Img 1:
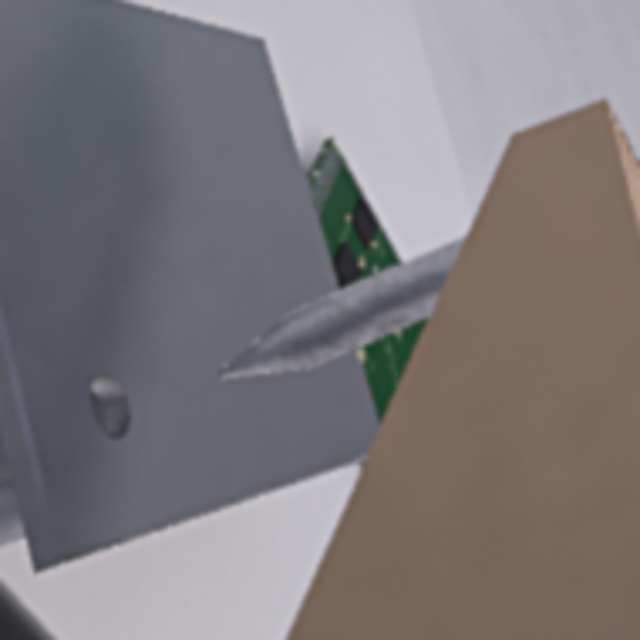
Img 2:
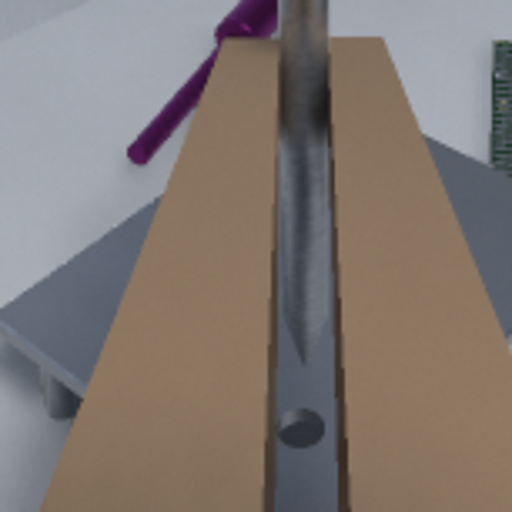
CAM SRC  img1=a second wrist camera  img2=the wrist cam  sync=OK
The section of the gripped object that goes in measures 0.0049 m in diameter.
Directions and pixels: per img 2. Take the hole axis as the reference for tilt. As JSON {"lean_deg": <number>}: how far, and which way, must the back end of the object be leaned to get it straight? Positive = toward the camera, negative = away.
{"lean_deg": 4}
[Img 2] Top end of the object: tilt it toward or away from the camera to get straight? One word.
toward
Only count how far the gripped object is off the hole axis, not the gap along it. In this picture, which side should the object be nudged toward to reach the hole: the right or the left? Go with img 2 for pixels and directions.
It should be nudged toward the left.
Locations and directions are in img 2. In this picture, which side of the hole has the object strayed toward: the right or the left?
It has strayed toward the right.
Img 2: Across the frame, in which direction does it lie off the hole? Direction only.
right
